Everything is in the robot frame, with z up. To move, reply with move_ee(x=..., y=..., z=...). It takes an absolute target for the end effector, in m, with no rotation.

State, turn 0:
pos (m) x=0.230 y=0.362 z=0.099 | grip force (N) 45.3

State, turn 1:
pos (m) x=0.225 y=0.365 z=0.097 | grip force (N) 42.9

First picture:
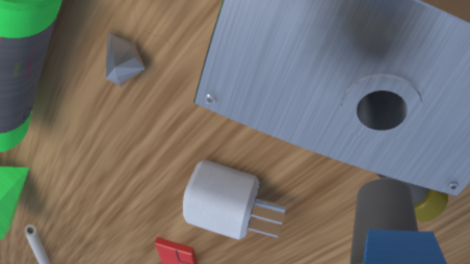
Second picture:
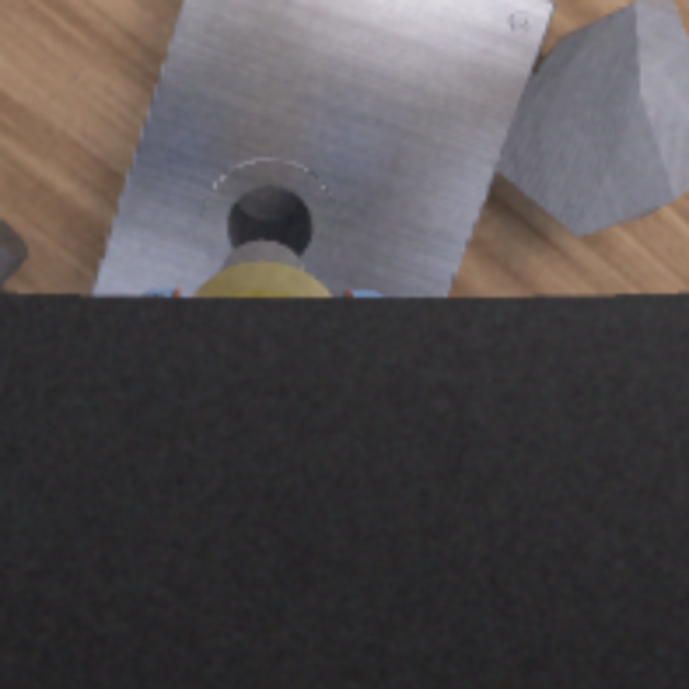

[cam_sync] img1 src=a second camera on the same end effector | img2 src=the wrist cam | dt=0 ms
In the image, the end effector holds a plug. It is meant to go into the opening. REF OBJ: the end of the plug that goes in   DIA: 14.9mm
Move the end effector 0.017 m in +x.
move_ee(x=0.242, y=0.365, z=0.097)

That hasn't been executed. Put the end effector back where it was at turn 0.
move_ee(x=0.230, y=0.362, z=0.099)
